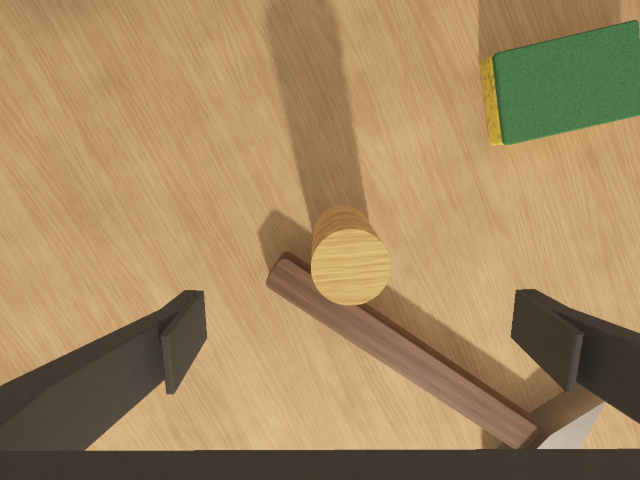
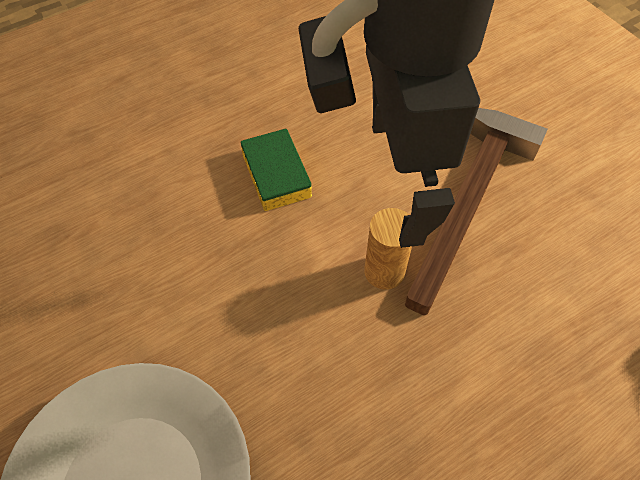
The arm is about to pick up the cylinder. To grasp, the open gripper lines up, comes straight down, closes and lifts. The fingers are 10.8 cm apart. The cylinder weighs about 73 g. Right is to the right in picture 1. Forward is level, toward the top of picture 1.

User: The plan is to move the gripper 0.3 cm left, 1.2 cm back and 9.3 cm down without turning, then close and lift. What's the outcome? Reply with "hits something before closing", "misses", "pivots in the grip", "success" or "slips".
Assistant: success

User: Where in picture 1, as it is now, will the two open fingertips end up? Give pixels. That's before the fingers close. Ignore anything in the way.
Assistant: [246, 269] and [431, 268]

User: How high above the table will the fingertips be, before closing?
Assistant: 6.6 cm

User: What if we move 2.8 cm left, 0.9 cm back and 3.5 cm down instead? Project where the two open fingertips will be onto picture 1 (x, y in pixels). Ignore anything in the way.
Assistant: [165, 302] and [409, 301]

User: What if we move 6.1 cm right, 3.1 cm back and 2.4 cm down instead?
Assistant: [369, 358] and [621, 357]
